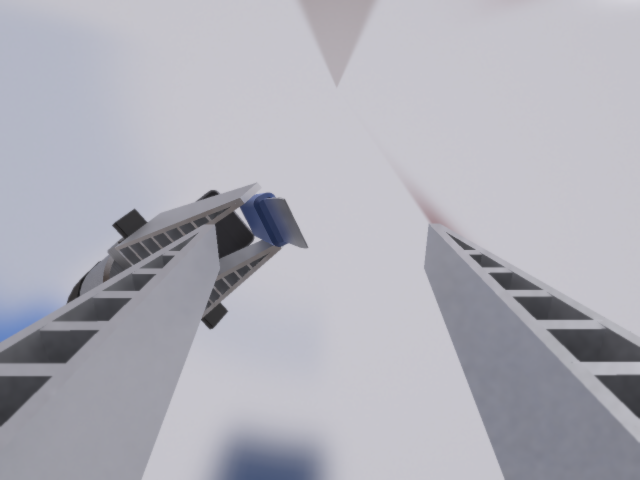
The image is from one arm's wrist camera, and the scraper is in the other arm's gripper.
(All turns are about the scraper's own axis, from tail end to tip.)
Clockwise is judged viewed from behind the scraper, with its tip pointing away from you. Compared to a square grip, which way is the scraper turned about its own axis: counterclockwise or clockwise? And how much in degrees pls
counterclockwise, 13 deg
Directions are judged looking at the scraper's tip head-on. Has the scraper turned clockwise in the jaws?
yes
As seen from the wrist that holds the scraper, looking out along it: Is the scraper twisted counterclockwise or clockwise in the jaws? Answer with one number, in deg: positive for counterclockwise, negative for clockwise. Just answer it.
13
